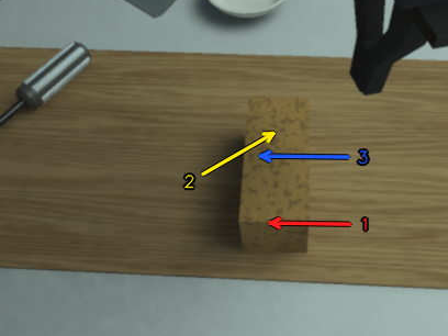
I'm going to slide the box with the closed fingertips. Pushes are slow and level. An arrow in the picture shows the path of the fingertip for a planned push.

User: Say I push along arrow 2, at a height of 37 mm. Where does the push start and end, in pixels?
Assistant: From (202, 174) to (273, 133)

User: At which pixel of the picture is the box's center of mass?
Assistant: (277, 173)

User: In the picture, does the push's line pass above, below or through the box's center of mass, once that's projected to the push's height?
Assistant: Above it

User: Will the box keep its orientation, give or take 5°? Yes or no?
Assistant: No
